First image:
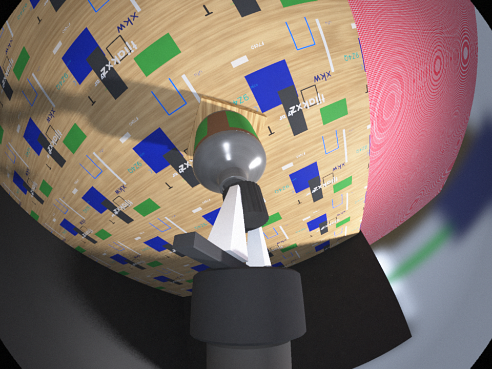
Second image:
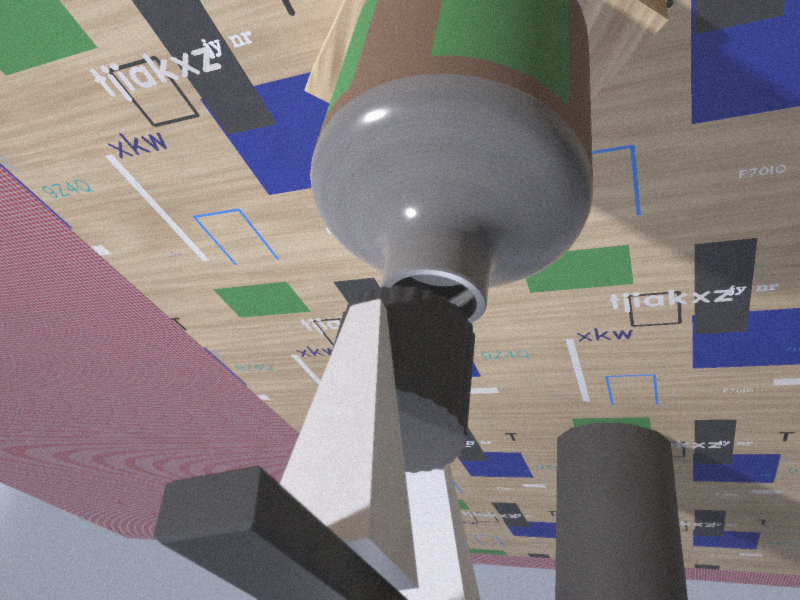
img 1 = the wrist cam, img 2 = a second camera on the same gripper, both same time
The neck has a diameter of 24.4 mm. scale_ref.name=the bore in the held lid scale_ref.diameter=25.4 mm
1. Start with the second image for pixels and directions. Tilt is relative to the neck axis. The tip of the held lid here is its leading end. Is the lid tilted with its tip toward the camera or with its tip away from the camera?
It's tilted 9° with its tip away from the camera.
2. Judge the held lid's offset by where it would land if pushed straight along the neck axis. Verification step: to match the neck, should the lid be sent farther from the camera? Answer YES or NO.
NO
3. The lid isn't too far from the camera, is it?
Yes, it is.
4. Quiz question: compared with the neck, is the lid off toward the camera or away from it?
Away from it
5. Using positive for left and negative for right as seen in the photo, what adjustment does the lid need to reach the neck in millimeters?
-4.4 mm
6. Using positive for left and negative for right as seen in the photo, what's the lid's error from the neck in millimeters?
+4.4 mm
